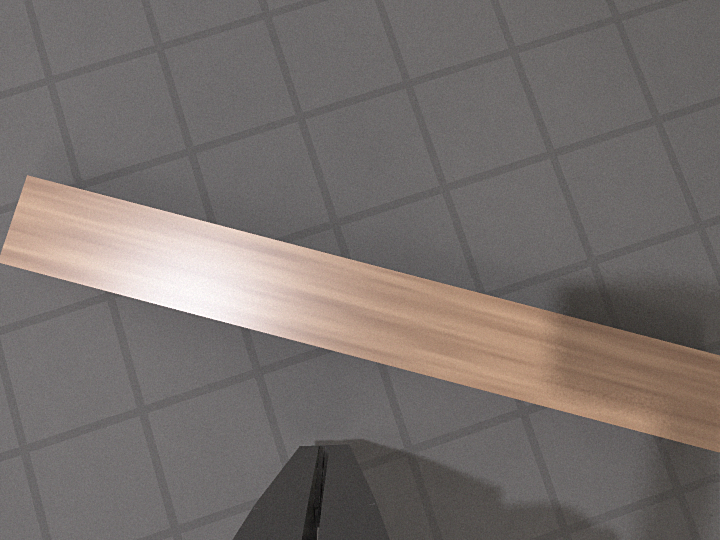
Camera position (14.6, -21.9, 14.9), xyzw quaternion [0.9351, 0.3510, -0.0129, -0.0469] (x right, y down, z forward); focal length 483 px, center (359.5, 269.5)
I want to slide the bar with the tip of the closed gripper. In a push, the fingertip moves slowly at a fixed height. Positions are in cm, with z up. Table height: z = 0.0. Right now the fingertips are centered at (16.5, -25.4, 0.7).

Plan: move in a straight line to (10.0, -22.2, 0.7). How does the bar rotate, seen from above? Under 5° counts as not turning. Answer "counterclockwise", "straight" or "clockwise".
clockwise

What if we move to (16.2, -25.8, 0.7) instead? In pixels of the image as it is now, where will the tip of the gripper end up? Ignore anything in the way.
(306, 457)
